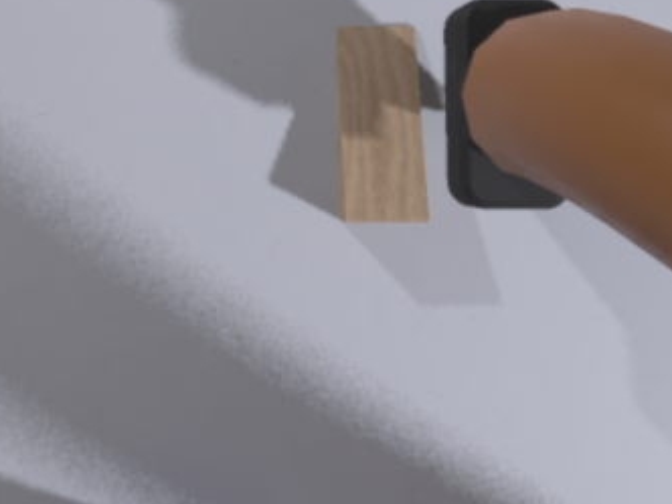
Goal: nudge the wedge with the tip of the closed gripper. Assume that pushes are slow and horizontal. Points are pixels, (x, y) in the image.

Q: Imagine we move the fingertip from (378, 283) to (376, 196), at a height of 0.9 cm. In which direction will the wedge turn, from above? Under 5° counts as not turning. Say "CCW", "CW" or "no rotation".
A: no rotation
